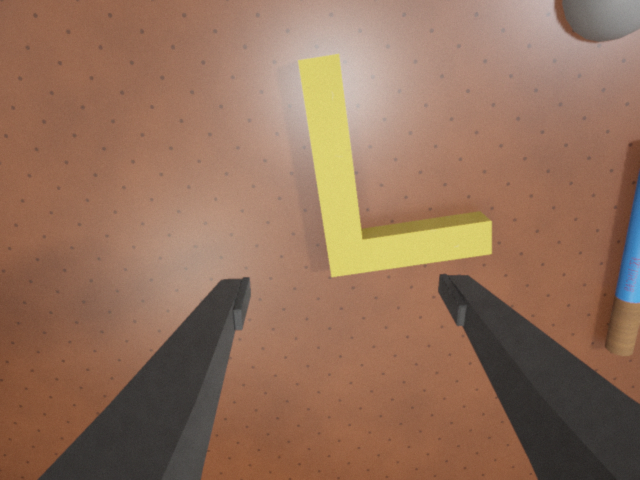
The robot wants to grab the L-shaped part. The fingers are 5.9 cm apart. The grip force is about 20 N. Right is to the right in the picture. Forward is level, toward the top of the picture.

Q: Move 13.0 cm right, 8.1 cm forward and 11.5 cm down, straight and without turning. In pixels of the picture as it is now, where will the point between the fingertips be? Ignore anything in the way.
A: (597, 26)

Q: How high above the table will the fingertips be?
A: 2.0 cm

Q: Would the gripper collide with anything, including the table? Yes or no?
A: No
